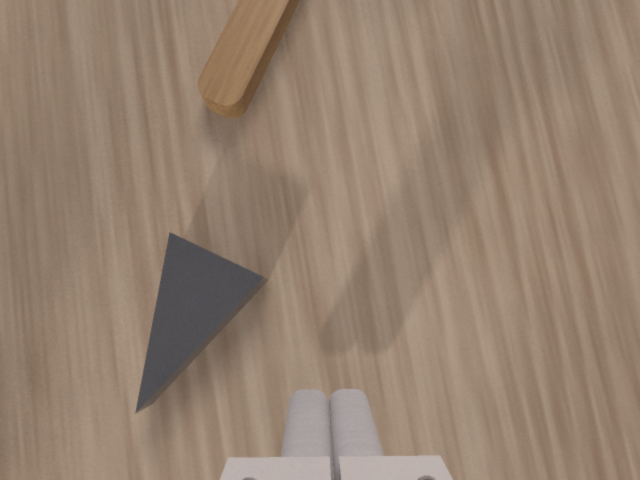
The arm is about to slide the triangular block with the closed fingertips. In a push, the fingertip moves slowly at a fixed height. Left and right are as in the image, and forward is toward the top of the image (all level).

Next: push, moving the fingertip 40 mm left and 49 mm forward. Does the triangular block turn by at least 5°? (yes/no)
yes

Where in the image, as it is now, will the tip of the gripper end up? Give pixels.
[218, 259]

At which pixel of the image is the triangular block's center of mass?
[196, 305]

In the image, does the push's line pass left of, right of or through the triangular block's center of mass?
Right of it
